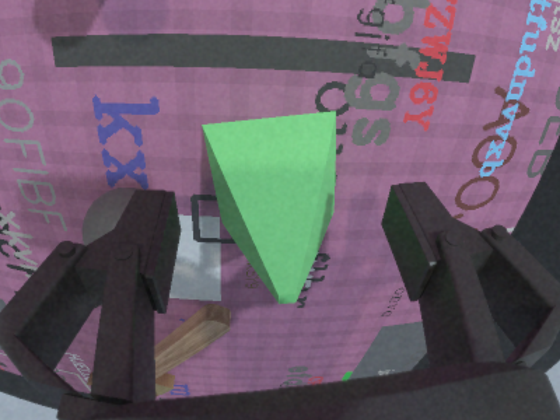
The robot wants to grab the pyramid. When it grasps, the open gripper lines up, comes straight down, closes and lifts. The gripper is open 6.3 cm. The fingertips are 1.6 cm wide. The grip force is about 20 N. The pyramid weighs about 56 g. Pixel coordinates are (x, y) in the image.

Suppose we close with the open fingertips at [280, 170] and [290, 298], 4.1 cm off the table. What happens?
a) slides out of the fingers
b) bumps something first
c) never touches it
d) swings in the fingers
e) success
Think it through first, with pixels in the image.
Way in: clear.
The fingers overlap it by 2.2 cm from their tips.
Width at the pads: 2.0 cm
Once gripped, the pads press on it about 20° from head-on.
Weight: about 56 g
Center of mass: [277, 199], 0.1 cm horizontally from the middle of where it's gripped
The pads can hold that.
Answer: e
